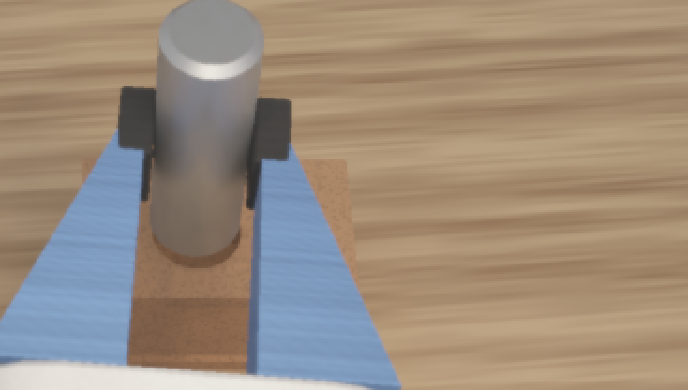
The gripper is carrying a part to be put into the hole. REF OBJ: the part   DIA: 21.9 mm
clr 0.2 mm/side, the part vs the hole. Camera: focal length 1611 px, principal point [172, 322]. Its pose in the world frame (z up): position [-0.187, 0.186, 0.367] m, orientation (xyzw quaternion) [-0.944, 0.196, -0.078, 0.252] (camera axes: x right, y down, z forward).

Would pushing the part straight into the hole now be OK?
No. Move the part 0.7 mm to the right and 2.5 mm further from the camera. Then guide it straight in.
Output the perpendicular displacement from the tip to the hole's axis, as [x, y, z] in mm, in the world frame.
[1.8, 1.8, 0.0]
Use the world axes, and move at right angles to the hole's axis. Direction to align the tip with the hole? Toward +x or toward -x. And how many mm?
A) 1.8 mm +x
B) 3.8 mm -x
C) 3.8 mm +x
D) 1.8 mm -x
A
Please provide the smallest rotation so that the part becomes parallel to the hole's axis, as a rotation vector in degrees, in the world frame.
[0, 0, 0]
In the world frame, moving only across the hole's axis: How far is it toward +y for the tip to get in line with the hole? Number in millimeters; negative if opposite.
1.8
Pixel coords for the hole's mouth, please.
[196, 230]
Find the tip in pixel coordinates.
[194, 223]
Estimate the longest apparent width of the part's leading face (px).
73 px
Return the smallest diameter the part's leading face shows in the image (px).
60 px
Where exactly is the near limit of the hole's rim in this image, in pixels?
[192, 268]
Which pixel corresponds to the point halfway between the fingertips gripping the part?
[203, 118]
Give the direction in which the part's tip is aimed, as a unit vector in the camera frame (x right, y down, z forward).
[-0.04, 0.51, 0.86]
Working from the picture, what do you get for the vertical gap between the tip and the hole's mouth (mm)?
6.7 mm
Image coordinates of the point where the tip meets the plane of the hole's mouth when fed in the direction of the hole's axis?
[192, 238]
